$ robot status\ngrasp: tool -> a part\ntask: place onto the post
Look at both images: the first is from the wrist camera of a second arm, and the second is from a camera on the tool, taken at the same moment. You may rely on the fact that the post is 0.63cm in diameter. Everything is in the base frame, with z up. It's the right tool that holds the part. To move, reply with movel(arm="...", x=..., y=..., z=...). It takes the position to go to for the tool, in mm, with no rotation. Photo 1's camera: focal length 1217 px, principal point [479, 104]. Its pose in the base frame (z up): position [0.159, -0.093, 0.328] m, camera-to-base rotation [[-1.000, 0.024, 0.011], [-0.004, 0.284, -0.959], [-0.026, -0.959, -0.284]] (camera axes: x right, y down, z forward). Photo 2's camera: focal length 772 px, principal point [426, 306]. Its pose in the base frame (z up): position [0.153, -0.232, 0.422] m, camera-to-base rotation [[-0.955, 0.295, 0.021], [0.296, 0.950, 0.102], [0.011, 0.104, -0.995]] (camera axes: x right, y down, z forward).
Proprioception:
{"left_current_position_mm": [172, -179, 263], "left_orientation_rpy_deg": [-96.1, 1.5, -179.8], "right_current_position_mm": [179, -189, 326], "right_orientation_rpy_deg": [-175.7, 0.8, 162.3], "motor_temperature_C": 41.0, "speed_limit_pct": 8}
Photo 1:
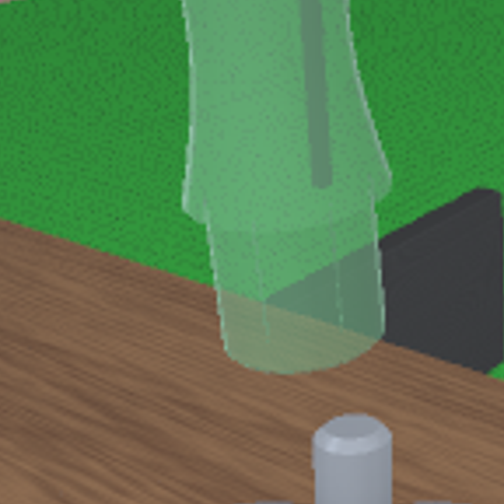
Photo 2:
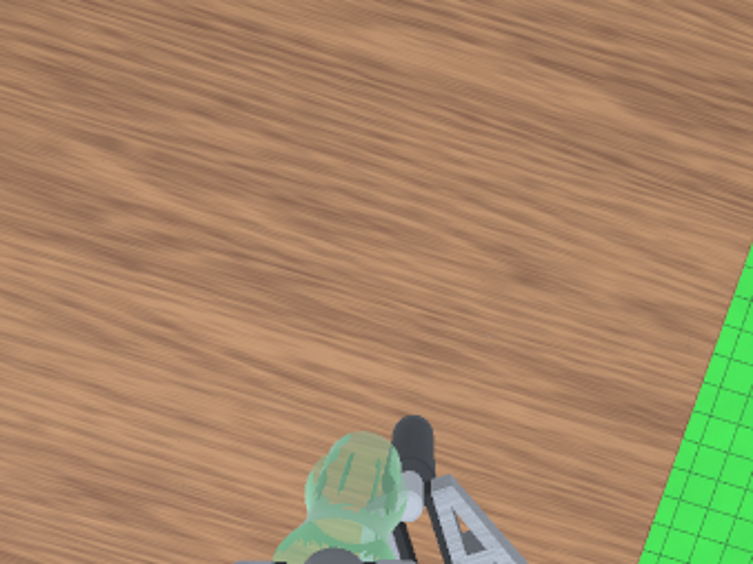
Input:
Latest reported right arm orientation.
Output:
[-175.7, 0.8, 162.3]
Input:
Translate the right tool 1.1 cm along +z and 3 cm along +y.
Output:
movel(arm="right", x=179, y=-159, z=337)
